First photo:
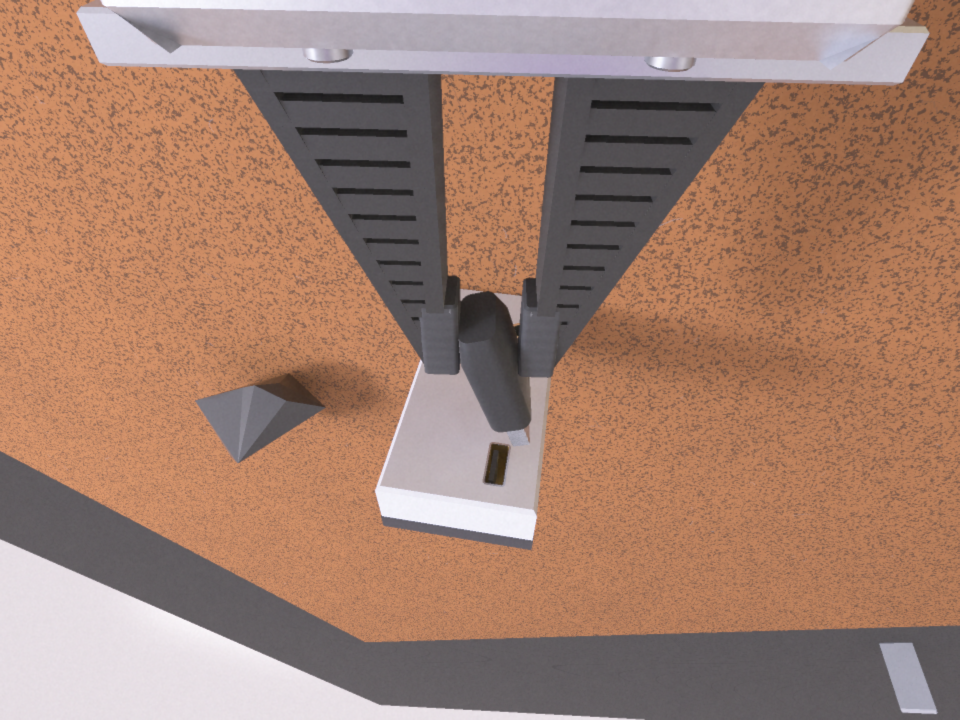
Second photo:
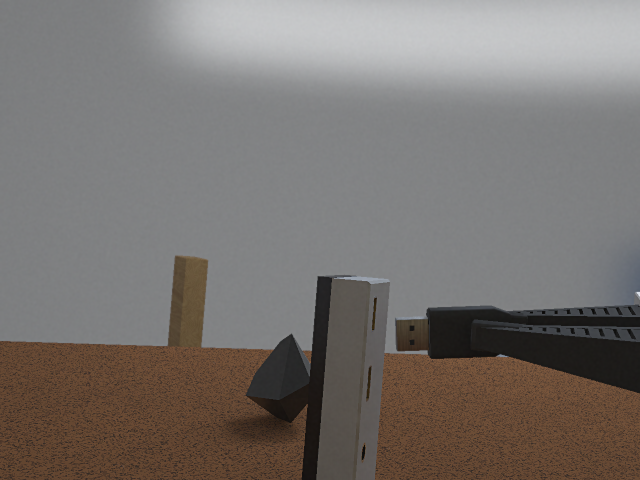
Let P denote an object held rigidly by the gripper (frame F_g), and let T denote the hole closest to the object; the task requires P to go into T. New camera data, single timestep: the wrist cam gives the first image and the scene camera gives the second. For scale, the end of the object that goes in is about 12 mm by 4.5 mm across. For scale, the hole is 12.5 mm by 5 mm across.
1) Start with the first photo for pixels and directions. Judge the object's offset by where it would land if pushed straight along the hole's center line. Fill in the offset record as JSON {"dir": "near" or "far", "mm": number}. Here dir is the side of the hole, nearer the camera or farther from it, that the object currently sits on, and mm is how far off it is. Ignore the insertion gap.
{"dir": "far", "mm": 5.9}
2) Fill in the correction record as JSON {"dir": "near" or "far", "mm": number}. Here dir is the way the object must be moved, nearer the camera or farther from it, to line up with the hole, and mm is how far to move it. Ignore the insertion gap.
{"dir": "near", "mm": 5.9}
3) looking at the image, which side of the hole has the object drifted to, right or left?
right
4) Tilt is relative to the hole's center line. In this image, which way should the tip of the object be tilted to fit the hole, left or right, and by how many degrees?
Left, 15 degrees
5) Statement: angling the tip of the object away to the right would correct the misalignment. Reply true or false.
false
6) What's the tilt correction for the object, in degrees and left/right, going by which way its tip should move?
15° left
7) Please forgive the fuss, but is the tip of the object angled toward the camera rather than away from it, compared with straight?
No
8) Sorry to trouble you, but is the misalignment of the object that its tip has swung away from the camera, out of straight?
Yes
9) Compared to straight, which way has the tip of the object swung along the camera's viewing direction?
Away from the camera
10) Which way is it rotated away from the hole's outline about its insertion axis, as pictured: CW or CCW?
CCW
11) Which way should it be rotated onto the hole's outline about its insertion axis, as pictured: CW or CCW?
CW
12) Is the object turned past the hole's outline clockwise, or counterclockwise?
counterclockwise
